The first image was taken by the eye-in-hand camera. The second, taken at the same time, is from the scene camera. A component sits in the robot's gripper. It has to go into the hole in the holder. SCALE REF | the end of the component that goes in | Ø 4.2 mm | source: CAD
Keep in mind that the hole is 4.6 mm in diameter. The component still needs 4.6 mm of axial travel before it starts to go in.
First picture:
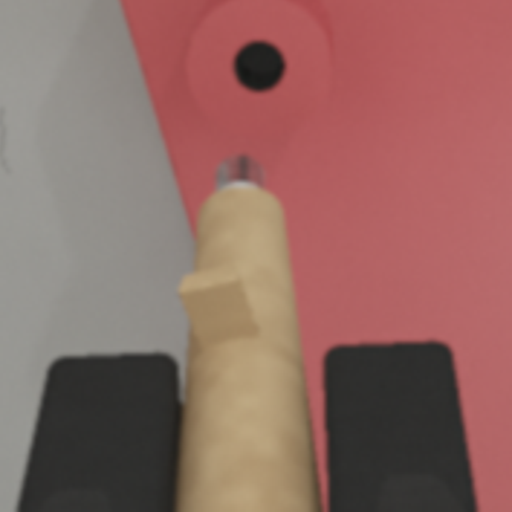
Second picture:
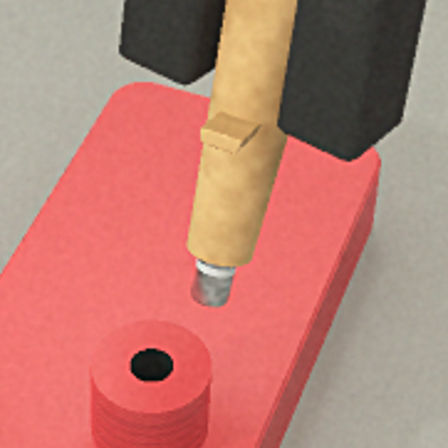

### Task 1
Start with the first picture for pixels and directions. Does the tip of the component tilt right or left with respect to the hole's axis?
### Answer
Left

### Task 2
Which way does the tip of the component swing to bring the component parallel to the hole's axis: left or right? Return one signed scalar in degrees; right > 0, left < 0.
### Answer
8

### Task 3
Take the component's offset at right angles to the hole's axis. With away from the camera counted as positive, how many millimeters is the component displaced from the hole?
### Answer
8 mm

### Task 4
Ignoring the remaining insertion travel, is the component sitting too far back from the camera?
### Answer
Yes.

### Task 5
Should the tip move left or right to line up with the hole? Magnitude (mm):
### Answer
0 mm

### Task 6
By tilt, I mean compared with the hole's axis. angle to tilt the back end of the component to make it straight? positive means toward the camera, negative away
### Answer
+21°

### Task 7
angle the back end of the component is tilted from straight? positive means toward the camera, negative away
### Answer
-21°
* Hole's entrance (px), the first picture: (259, 66)
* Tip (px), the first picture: (239, 171)
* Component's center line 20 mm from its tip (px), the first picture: (244, 358)
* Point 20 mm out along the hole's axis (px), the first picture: (246, 142)
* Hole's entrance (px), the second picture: (151, 365)
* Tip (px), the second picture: (208, 298)
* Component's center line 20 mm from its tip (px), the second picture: (248, 125)
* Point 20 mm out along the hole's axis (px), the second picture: (156, 230)
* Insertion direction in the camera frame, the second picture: [-0.08, 0.76, 0.64]
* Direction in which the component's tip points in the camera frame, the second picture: [-0.22, 0.92, 0.32]
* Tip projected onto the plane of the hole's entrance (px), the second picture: (207, 328)
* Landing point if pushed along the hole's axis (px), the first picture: (242, 153)

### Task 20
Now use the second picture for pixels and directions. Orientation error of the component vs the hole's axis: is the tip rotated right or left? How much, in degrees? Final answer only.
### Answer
9 deg left

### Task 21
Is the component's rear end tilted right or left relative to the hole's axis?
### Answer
Right
